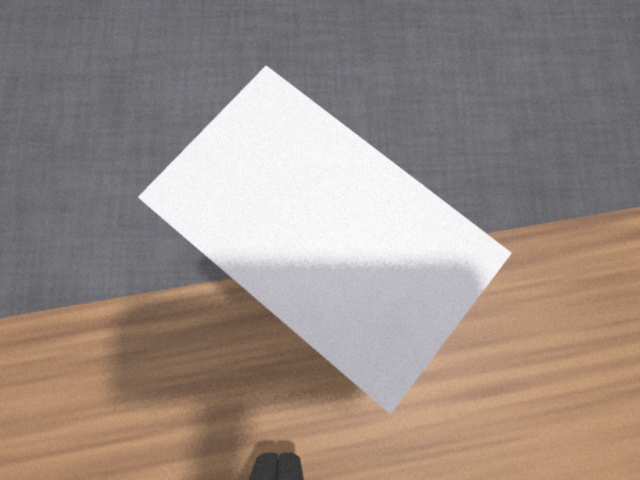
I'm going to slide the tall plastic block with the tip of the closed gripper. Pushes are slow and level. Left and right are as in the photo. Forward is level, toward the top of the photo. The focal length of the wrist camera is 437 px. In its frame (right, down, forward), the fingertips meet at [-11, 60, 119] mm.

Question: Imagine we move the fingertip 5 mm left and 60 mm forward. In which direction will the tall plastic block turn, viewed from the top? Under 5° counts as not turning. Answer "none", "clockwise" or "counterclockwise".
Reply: clockwise

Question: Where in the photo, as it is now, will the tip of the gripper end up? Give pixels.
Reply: [265, 243]

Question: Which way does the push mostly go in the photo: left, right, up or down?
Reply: up

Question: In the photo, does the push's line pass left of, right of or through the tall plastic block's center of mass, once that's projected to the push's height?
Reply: Left of it
